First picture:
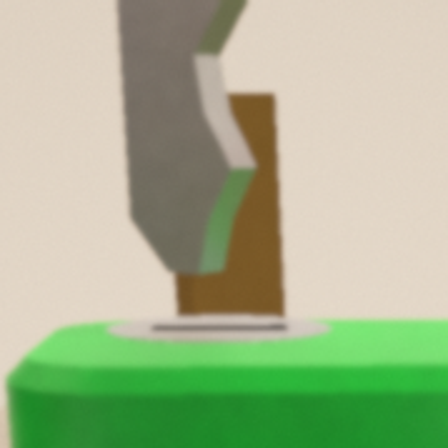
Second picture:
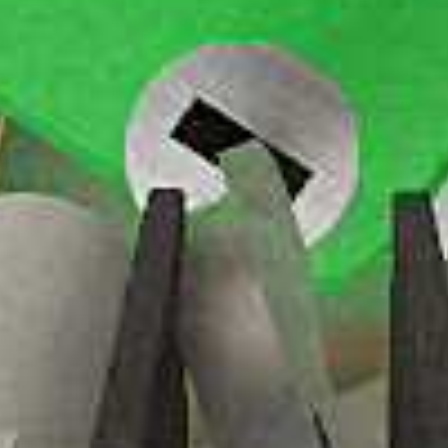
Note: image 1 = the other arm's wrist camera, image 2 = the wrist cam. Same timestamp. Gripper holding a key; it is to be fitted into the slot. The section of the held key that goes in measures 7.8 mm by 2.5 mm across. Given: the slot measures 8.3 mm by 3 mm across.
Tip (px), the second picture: x=261, y=182
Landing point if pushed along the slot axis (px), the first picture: x=197, y=328
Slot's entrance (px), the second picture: x=242, y=154
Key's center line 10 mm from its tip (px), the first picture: x=188, y=92
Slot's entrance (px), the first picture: x=219, y=328
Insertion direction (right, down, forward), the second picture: [0.01, -0.29, 0.96]
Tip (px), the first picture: x=195, y=271
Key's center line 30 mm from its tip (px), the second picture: x=276, y=352
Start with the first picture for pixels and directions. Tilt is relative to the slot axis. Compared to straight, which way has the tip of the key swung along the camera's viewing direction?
Away from the camera
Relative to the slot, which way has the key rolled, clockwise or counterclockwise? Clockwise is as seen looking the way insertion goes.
Clockwise
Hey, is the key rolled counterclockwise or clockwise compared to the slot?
Clockwise
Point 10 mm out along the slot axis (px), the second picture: x=238, y=202
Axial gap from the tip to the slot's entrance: 3.4 mm
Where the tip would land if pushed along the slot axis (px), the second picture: x=261, y=166
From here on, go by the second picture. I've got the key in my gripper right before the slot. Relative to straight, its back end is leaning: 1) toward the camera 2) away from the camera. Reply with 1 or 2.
1
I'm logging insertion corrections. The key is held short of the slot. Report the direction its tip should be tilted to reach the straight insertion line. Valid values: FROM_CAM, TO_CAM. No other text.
TO_CAM
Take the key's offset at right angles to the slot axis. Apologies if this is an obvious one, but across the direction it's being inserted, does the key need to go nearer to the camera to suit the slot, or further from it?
nearer
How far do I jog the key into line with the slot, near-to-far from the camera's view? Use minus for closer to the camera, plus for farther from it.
-0.7 mm
